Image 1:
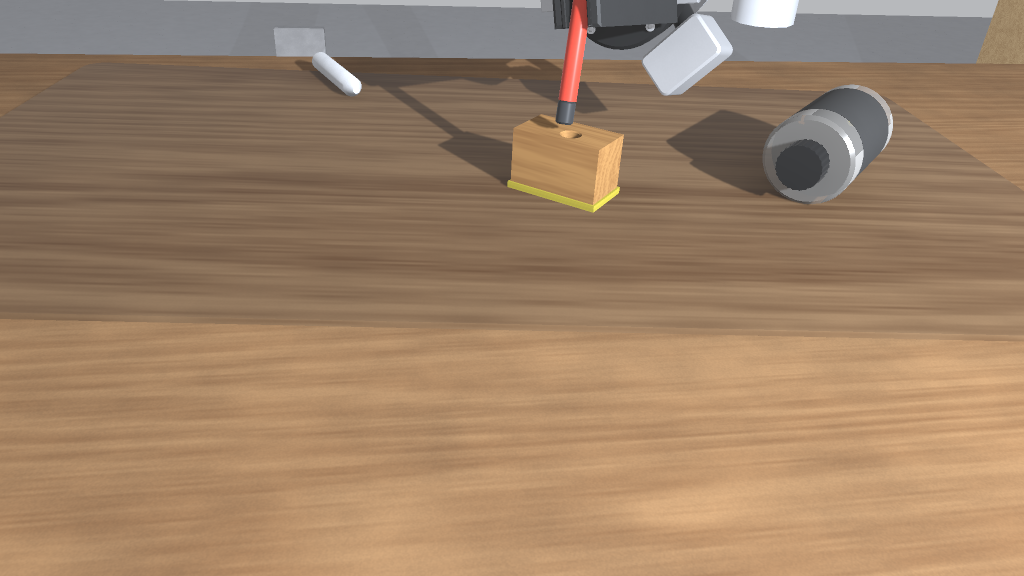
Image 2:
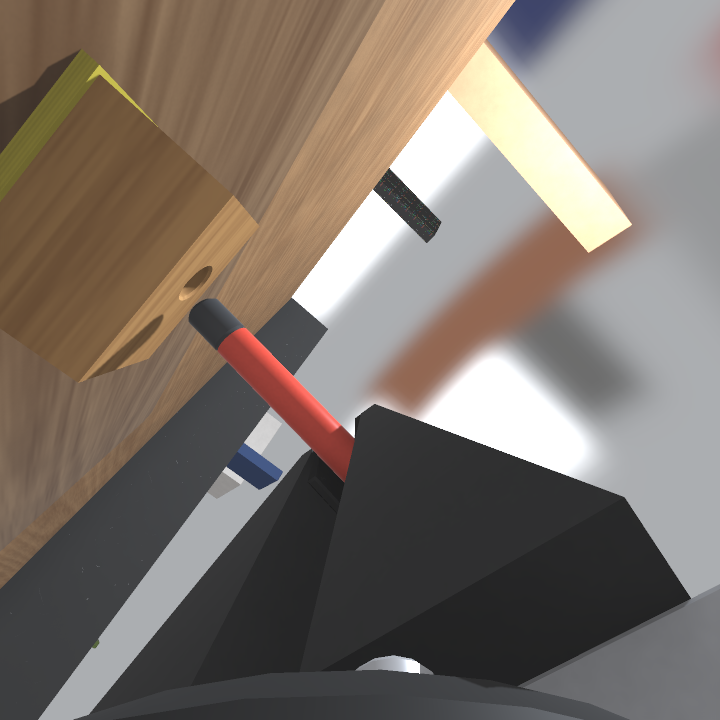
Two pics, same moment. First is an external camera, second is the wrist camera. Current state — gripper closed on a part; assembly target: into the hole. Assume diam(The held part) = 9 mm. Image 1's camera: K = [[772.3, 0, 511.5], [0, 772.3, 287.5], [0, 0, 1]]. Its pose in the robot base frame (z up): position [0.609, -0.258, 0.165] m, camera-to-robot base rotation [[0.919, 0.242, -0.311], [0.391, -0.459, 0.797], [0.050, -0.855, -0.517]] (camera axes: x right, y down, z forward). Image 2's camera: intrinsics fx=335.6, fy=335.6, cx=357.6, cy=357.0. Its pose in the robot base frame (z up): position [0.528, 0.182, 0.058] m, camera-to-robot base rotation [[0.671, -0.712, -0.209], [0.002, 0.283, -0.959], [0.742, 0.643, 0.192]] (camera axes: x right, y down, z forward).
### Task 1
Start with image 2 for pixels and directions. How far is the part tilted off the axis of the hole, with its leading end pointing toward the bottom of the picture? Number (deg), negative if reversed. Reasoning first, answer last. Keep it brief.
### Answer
Leading end at (201, 308)
50 mm back along its center line: (341, 452)
If it were straight, that would be at (350, 428)
The difference has a component of 21.2 px toward the bottom of the picture
At about 3.91 px/mm, that's 21.2 / 3.91 = 5.4 mm
Its tail end leans asin(5.4 / 50) = 6° that way, so its leading end points toward the top of the picture
Final answer: -6
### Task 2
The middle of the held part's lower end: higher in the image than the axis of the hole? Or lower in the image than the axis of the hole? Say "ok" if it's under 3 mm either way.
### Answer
lower
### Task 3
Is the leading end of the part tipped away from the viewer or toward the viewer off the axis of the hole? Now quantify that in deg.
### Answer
away, 14°
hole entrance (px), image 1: (570, 134)
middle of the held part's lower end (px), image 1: (563, 124)
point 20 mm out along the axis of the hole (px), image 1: (574, 95)
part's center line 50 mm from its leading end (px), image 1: (579, 19)
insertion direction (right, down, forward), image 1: [-0.05, 0.85, 0.52]
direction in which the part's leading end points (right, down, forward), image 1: [-0.13, 0.95, 0.29]
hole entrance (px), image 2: (196, 283)
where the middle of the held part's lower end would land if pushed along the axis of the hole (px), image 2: (186, 296)
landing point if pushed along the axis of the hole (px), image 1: (563, 132)
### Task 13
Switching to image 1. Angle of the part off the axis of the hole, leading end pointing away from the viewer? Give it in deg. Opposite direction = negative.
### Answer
-14
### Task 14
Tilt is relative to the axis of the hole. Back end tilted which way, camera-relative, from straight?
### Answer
Away from the camera.
